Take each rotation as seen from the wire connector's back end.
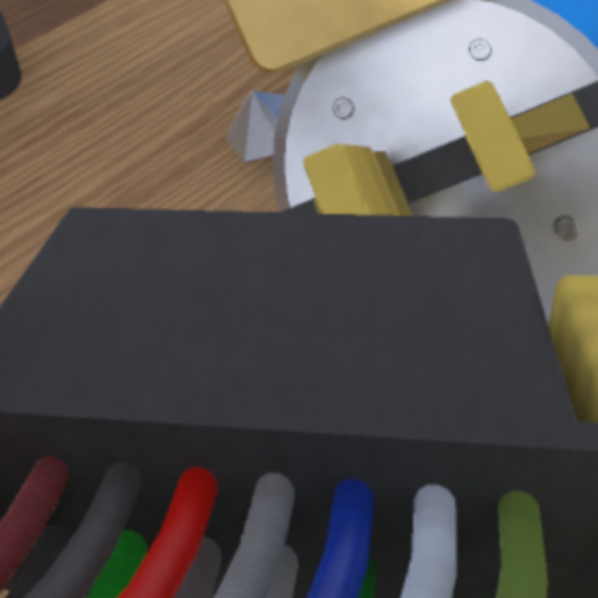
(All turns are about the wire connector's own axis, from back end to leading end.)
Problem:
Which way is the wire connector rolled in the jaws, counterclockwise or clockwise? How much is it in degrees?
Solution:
4° counterclockwise
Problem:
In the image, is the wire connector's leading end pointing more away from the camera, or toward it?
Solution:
Away
